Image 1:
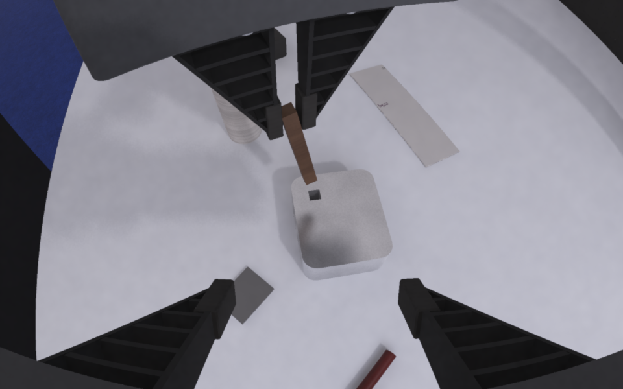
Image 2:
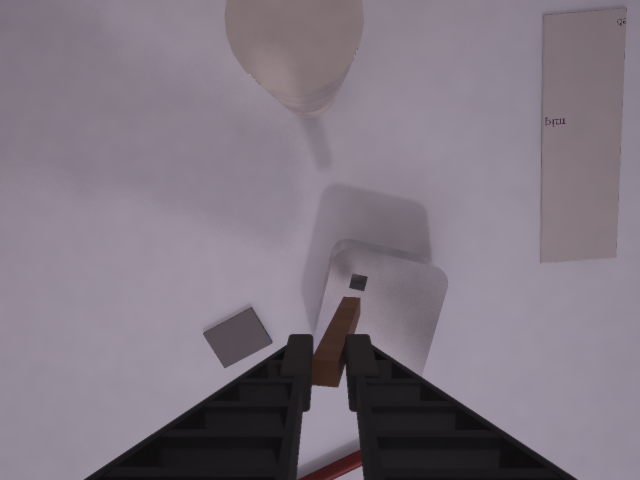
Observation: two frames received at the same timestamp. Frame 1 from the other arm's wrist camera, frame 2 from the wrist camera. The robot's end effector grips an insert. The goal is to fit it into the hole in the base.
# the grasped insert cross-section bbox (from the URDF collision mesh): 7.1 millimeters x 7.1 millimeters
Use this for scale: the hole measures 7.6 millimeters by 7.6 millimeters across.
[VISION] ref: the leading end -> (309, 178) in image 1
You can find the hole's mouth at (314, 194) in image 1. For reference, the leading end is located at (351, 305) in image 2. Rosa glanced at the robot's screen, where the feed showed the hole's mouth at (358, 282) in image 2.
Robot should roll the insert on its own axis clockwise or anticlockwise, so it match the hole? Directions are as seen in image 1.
clockwise
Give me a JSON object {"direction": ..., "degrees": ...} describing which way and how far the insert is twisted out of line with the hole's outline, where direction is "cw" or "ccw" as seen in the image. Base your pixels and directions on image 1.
{"direction": "ccw", "degrees": 13}
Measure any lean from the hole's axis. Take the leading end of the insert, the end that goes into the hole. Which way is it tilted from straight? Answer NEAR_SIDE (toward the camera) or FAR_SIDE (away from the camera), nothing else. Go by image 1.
FAR_SIDE
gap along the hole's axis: 26.6 mm
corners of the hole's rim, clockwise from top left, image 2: (352, 273), (367, 276), (364, 291), (348, 288)
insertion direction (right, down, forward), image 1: [-0.02, 0.50, 0.87]
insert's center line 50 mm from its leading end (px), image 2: (331, 356)
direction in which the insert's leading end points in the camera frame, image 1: [0.16, 0.46, 0.87]
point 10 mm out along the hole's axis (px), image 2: (360, 288)
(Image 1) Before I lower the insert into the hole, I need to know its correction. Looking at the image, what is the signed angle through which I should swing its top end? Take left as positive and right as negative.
-10°
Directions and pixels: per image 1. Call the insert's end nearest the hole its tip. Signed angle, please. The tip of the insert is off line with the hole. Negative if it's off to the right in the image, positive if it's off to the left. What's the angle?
-10°
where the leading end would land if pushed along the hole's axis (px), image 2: (348, 286)
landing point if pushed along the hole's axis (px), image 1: (309, 200)
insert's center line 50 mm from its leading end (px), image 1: (291, 124)
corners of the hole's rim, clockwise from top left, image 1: (308, 190), (319, 189), (321, 199), (309, 200)
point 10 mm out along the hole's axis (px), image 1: (315, 187)
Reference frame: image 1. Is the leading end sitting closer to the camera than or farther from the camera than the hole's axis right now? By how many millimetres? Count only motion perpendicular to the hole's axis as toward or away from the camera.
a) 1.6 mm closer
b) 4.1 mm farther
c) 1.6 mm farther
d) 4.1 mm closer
d
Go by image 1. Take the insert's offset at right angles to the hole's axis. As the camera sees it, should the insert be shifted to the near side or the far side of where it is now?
the far side
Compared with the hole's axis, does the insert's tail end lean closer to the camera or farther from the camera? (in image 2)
closer
